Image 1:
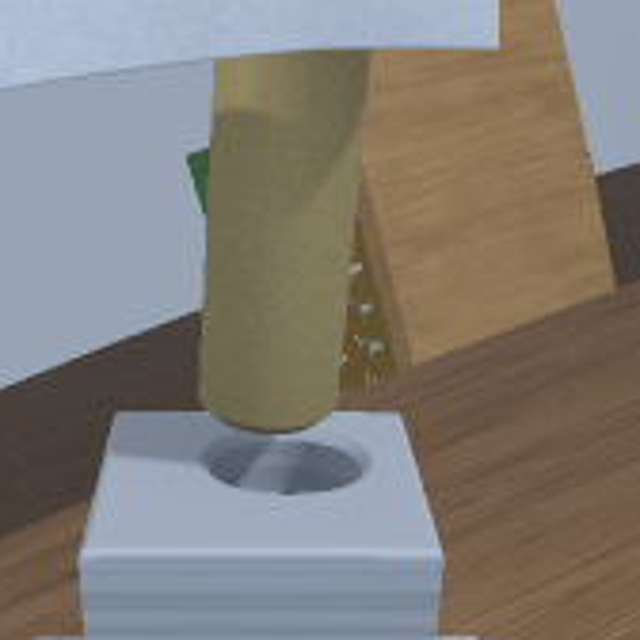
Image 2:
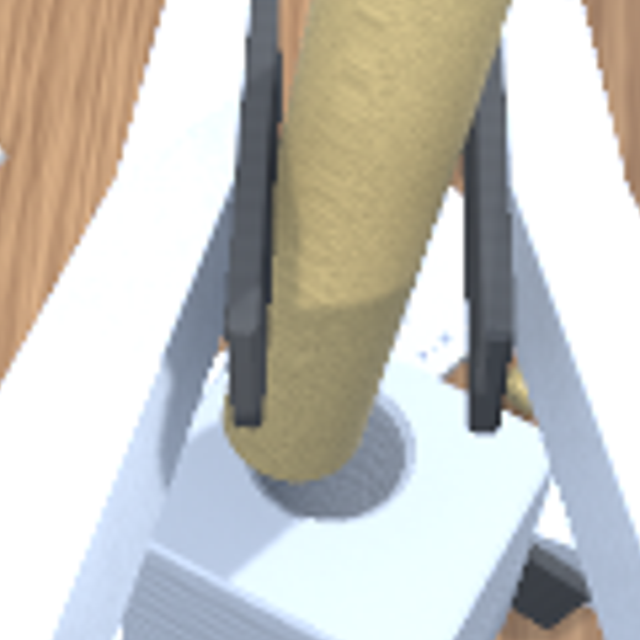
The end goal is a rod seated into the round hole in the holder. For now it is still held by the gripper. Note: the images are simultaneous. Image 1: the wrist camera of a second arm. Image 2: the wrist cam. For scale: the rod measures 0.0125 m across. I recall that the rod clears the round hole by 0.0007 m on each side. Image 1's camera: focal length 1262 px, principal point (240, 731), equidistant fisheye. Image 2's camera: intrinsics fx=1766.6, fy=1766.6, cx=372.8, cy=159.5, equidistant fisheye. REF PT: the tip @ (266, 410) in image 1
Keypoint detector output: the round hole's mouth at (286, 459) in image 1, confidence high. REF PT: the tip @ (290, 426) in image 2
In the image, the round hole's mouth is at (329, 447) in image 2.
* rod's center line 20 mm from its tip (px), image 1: (281, 201)
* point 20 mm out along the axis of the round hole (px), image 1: (289, 243)
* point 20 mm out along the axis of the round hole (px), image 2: (342, 325)
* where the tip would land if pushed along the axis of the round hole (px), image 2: (289, 446)
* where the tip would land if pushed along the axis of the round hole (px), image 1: (266, 445)
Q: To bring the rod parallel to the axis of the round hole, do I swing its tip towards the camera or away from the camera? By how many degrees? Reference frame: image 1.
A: 5.2 degrees towards
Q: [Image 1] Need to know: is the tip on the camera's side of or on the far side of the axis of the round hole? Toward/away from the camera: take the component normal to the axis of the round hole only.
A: far side
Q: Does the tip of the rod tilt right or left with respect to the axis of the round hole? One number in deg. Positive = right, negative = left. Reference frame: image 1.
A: -3.4
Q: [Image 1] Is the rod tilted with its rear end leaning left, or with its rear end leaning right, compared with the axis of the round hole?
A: right
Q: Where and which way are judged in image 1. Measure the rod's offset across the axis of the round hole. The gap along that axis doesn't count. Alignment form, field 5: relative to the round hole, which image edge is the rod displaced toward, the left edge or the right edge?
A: Left edge
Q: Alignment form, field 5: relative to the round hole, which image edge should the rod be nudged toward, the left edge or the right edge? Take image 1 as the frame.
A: Right edge
